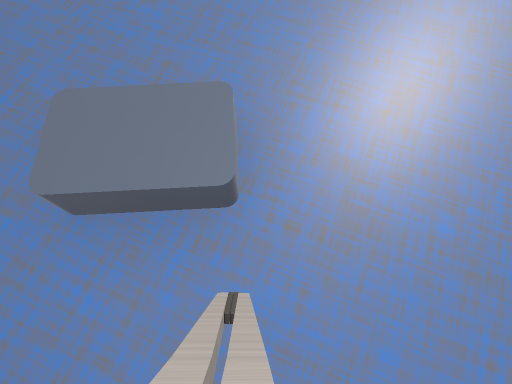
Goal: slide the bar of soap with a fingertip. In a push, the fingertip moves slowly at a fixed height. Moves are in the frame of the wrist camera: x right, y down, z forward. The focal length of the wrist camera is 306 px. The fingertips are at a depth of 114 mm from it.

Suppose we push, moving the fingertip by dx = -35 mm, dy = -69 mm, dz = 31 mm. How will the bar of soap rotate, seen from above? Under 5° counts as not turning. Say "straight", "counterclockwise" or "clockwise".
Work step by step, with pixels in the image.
The push goes from (233, 297) to (165, 128).
In the image, it goes mostly up.
The center of mass is at (147, 148). Projected to the push's height, it's at (143, 142).
The push's line passes right of the center of mass.
Pushing up, right of the center of mass, turns it counterclockwise.
Answer: counterclockwise

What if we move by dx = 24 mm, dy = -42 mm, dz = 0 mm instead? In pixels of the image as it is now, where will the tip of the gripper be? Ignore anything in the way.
(297, 183)

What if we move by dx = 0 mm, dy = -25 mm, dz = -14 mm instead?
(230, 236)
